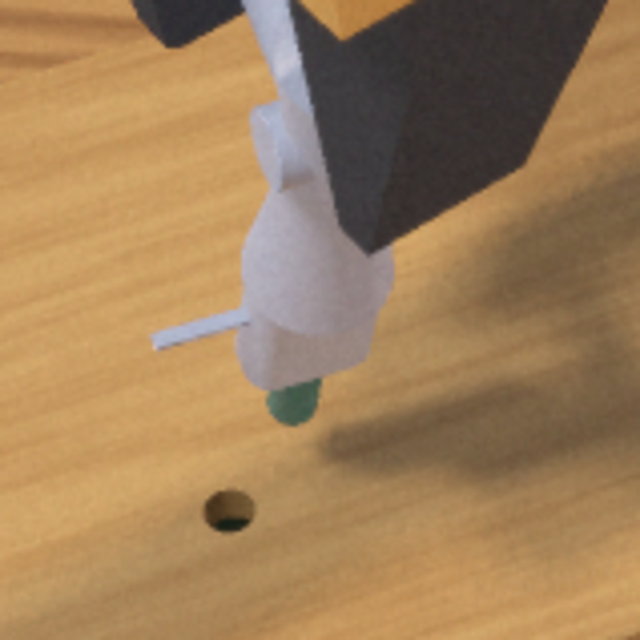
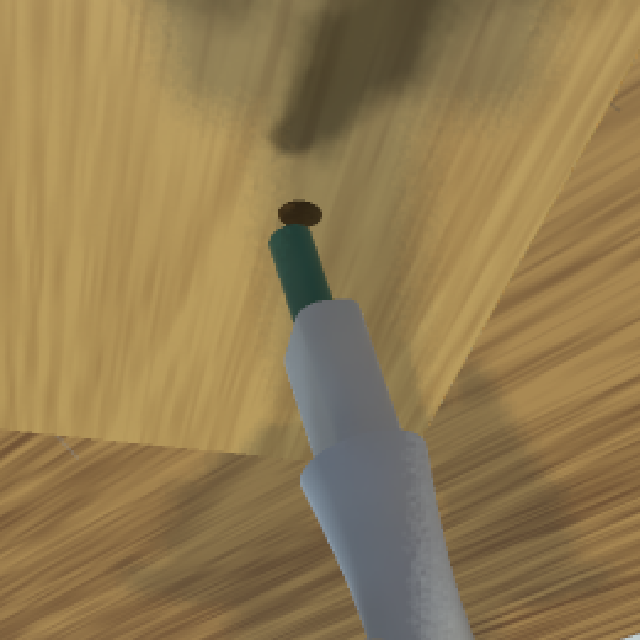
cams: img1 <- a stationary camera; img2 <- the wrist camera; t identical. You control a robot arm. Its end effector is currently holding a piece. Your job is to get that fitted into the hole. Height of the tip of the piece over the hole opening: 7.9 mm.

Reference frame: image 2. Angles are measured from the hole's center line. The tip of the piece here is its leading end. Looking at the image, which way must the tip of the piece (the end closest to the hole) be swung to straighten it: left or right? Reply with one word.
right
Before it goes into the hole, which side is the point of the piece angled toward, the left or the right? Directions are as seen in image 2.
It's angled toward the left.
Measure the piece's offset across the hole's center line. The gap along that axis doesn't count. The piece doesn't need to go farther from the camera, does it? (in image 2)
Yes, it does.
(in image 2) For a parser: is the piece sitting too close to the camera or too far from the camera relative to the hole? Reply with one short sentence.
It is too close to the camera.
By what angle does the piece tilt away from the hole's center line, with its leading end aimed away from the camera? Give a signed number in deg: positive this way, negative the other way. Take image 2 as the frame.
1.5
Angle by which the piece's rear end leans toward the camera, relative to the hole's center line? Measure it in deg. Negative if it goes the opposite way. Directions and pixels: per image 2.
1.5
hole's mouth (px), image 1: (229, 511)
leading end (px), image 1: (291, 403)
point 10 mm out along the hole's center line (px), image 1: (217, 436)
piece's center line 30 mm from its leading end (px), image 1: (324, 231)
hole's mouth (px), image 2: (300, 214)
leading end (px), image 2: (289, 238)
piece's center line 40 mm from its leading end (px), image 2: (416, 626)
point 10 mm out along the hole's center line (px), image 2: (300, 302)
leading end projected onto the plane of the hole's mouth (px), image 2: (289, 166)
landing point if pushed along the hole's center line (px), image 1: (299, 462)
